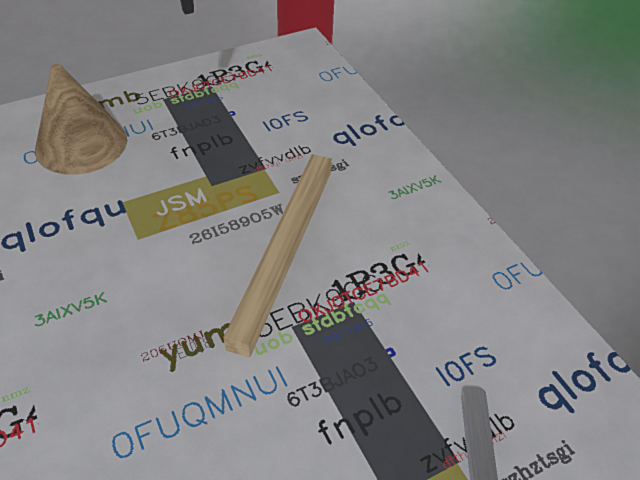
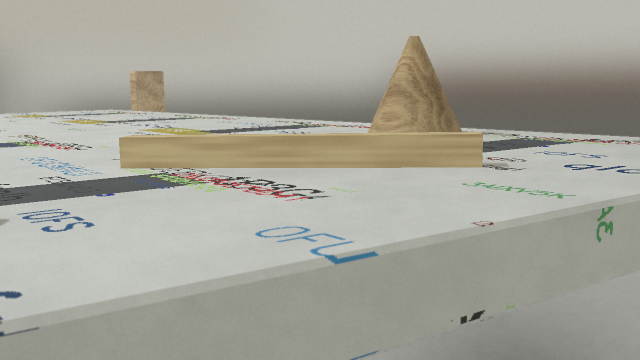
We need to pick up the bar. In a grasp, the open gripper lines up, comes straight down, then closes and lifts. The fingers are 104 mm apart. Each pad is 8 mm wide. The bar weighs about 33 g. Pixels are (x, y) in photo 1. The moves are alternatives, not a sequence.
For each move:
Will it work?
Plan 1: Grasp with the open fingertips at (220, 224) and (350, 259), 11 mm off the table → Yes
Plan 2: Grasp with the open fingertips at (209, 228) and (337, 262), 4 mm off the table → Yes
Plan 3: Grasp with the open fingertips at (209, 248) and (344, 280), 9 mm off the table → Yes
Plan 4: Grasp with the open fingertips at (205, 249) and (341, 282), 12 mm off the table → Yes
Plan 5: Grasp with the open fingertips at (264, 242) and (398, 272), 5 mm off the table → Yes
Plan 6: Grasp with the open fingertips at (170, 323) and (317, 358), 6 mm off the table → Yes
